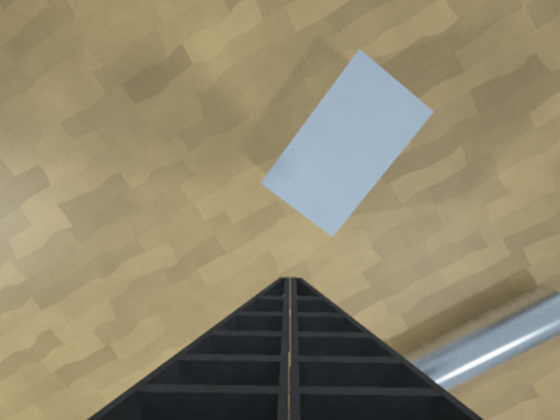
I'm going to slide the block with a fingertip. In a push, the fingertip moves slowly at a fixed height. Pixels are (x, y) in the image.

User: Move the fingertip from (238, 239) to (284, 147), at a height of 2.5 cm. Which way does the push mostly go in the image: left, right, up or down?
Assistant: up

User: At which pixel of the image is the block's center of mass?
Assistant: (339, 147)

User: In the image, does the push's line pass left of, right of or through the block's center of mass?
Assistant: Left of it

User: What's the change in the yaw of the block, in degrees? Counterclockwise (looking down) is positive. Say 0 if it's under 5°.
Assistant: -19
